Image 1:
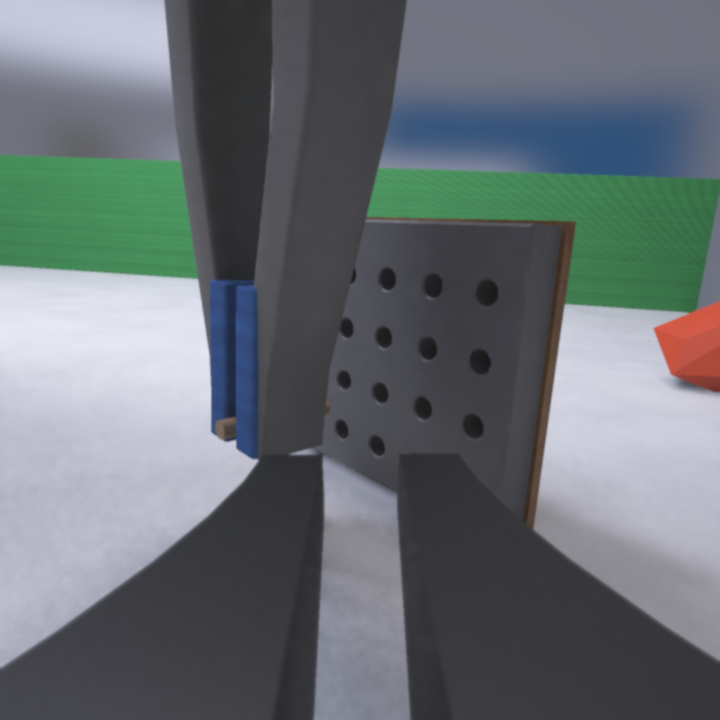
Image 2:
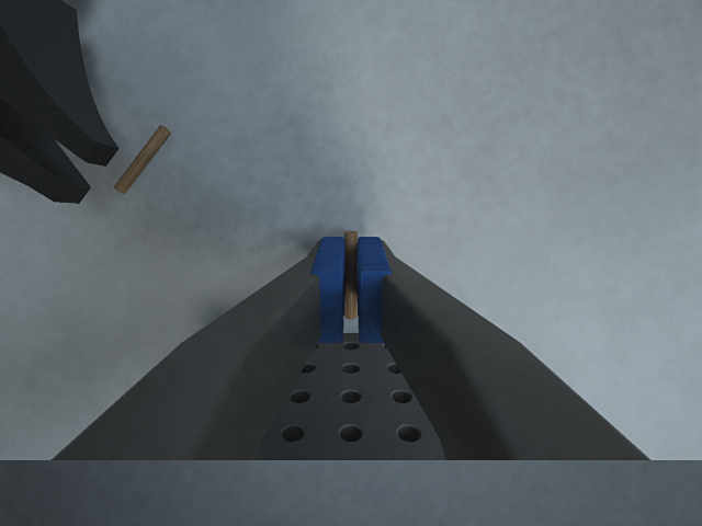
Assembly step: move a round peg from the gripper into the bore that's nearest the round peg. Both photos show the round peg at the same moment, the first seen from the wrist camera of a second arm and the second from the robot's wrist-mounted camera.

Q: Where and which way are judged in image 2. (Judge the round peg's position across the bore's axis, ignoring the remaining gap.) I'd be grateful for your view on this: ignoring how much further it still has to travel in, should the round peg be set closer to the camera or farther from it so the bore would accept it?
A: closer
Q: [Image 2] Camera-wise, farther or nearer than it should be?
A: Farther
